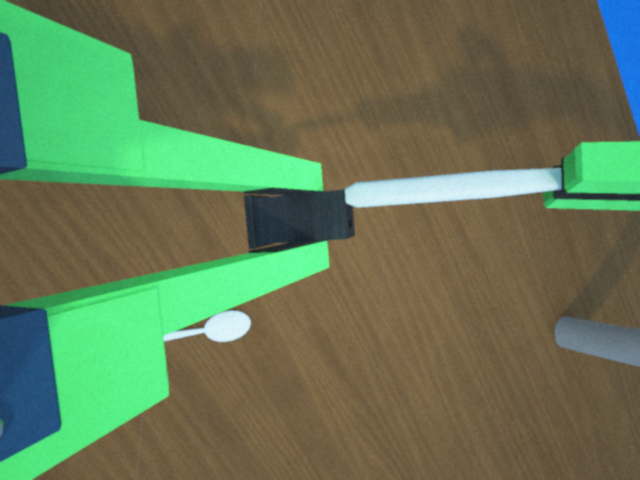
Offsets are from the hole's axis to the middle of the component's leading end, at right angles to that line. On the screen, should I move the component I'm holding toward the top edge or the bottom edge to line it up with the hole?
bottom

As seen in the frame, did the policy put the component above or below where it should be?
Above

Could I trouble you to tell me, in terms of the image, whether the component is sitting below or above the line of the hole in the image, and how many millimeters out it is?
Above, 6.7 mm

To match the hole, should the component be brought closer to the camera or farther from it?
Farther

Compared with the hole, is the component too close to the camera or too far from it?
Too close

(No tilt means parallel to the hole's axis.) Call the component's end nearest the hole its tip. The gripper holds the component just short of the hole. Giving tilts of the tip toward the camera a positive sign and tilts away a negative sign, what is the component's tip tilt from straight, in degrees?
+7°

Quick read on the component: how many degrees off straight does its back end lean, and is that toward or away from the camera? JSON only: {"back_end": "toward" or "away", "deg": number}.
{"back_end": "away", "deg": 7}

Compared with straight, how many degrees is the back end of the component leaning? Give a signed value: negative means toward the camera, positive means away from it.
+7°
